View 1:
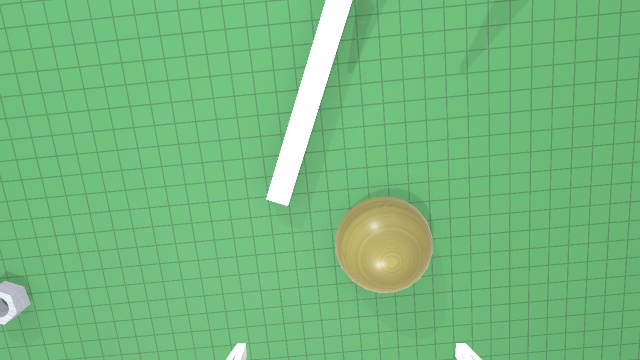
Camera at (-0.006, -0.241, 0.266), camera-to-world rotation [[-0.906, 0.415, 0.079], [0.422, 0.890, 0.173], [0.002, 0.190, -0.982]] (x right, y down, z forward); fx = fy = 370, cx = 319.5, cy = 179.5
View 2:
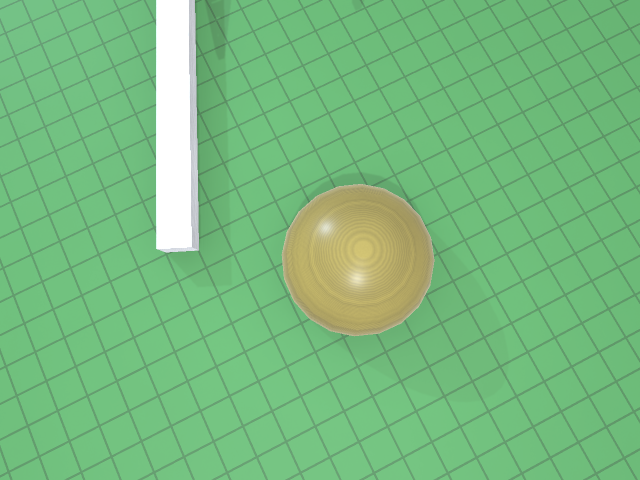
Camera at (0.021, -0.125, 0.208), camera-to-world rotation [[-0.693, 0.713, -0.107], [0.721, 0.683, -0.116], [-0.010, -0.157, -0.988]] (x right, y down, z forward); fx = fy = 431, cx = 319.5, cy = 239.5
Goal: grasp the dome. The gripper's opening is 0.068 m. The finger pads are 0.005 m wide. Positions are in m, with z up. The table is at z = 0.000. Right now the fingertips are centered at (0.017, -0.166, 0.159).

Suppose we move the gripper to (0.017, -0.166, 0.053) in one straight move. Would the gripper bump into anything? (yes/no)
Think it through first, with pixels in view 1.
Path of the gripper's tip: (351, 349) to (336, 238)
Height above the table: 0.159 m to 0.053 m
Nothing is in the way.
Answer: no

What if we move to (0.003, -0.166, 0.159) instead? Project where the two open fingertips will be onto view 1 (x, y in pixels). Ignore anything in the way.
(285, 333) and (496, 332)
